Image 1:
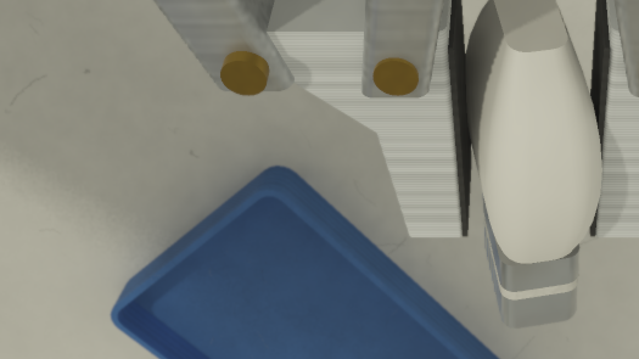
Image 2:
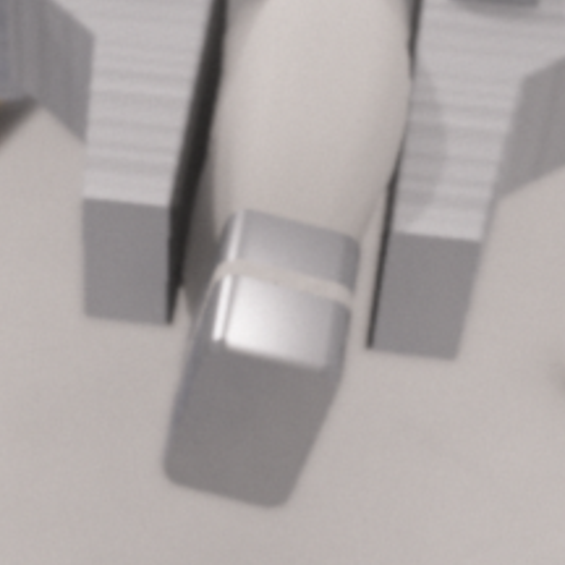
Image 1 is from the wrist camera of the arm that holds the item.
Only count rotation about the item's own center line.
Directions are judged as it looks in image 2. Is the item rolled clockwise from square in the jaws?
Yes
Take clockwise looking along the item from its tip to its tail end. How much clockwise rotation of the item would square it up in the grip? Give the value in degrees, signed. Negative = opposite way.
-11.2
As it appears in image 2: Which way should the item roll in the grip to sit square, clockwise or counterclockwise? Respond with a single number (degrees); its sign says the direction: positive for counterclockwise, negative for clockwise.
+11.2
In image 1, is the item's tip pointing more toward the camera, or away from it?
Away
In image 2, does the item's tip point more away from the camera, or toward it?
Toward
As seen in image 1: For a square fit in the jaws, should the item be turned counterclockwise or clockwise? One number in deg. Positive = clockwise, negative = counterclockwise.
+11.2
